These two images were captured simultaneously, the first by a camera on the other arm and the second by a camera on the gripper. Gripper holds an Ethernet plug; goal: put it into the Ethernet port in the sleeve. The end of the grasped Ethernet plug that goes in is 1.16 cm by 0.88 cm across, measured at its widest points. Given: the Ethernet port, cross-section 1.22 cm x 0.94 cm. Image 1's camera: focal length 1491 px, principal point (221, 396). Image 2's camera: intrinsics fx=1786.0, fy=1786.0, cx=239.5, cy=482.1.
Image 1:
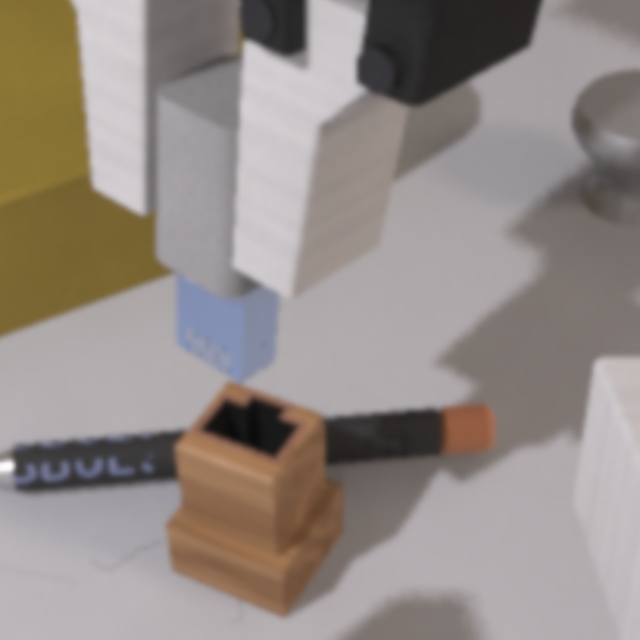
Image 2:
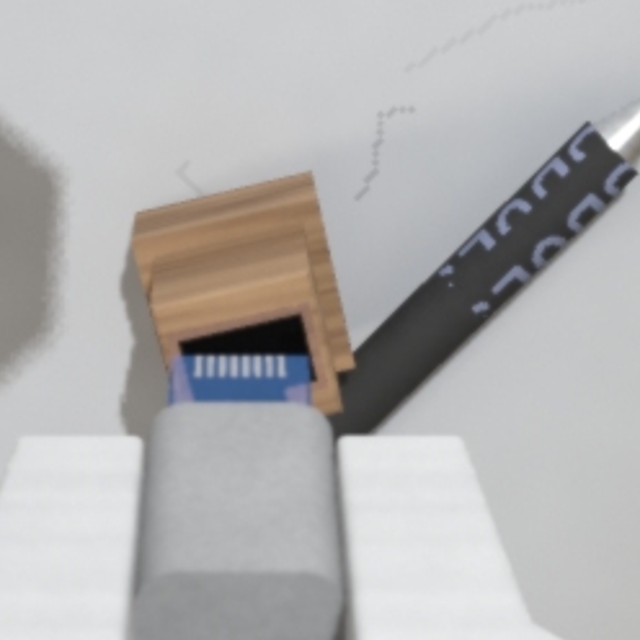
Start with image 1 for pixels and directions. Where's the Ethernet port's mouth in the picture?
(249, 428)
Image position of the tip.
(225, 353)
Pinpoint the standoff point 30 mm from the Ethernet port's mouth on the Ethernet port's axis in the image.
(237, 262)
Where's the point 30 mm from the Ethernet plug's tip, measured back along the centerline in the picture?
(233, 152)
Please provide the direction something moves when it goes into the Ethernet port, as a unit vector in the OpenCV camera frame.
[0.06, 0.71, 0.70]
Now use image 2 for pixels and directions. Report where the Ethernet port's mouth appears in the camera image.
(247, 361)
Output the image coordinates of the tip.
(240, 388)
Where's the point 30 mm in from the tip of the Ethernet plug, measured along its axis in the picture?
(240, 590)
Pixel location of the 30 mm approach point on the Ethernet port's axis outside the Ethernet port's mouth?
(254, 494)
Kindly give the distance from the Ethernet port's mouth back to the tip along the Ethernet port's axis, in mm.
18 mm
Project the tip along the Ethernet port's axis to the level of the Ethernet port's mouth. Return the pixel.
(237, 317)
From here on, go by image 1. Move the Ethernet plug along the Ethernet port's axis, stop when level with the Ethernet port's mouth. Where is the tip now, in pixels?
(233, 449)
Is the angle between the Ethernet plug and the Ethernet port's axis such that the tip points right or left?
Left
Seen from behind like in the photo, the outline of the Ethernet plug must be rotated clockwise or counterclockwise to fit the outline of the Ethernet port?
counterclockwise
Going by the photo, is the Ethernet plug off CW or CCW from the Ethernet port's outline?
It's off 13° CW.
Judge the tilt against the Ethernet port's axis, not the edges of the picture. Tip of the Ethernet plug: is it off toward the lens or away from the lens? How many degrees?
Toward the lens, 4°
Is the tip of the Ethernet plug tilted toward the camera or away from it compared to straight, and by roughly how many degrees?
Toward the camera, 4°
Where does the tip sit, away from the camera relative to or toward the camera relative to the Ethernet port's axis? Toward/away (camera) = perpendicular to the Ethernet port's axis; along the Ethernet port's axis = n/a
Toward
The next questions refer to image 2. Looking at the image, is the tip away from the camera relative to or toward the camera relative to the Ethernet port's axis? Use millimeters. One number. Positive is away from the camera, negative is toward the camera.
-5
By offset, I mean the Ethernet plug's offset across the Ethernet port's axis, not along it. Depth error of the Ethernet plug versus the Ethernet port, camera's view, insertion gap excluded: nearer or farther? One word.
nearer
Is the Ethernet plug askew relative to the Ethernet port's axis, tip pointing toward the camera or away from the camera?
Toward
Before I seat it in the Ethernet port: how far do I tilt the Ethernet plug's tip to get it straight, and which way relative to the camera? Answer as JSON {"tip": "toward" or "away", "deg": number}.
{"tip": "away", "deg": 7}
